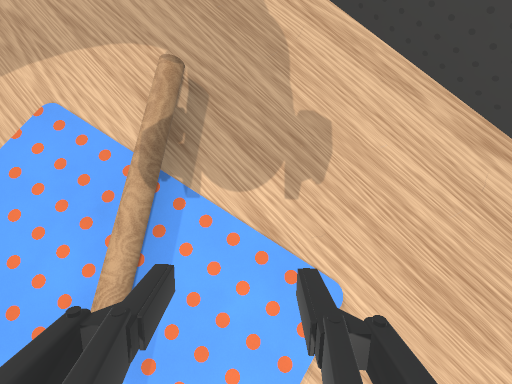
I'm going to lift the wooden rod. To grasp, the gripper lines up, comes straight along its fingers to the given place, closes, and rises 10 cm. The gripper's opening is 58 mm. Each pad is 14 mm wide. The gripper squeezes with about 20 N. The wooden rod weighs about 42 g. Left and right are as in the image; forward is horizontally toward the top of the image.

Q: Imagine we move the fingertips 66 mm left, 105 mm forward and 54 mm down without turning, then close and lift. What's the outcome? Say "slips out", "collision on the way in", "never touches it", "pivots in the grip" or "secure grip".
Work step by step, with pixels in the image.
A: Open fingertips: [117, 133] and [194, 135]
Their height above the table: 10 mm
Way in: clear.
The fingers overlap it by 16 mm from their tips.
Width at the pads: 21 mm
Once gripped, the pads press on it about 10° from head-on.
Weight: about 42 g
Center of mass: [141, 183]
The pads can hold that.
Answer: secure grip

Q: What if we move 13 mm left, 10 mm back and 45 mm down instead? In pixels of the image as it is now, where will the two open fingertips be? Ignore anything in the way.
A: [171, 295] and [265, 298]

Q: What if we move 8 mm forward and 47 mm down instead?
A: [195, 265] and [286, 268]

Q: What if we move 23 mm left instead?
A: [125, 277] and [247, 281]

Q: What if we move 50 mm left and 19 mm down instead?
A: [91, 278] and [199, 281]

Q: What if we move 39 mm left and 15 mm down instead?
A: [108, 278] and [219, 281]

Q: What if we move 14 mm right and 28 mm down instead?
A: [212, 278] and [315, 281]

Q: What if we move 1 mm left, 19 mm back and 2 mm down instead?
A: [171, 321] and [296, 324]

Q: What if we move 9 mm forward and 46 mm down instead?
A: [195, 263] and [286, 266]
